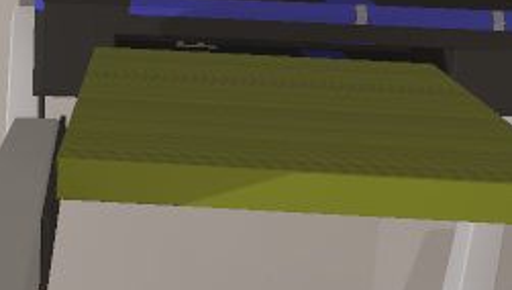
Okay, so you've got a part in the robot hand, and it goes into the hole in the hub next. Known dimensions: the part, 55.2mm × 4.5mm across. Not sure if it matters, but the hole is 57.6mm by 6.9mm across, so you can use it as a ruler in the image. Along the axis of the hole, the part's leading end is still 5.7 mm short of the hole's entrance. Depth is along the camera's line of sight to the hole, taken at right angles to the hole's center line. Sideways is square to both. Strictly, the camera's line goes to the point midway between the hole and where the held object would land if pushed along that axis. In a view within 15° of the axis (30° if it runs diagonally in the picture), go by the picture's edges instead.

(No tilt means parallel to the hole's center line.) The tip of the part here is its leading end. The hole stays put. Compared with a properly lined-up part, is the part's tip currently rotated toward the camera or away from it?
The tip is rotated 4° away from the camera.
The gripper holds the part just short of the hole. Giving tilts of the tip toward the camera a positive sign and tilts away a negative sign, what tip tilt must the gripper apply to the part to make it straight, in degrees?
+4°
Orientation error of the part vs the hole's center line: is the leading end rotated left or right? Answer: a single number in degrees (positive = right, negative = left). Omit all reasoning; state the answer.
0
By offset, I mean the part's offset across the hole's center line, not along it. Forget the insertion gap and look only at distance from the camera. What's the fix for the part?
Move it away from the camera.
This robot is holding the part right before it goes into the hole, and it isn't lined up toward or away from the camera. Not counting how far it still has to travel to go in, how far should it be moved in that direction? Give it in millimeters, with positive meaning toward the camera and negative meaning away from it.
-2 mm
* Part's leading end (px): (261, 68)
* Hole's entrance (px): (284, 61)
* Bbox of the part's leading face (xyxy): [94, 46, 432, 90]
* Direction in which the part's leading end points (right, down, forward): [0.04, -0.22, 0.97]
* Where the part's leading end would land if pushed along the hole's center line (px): (257, 60)
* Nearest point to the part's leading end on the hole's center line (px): (289, 69)
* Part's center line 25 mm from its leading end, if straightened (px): (283, 109)
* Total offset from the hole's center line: 5 mm
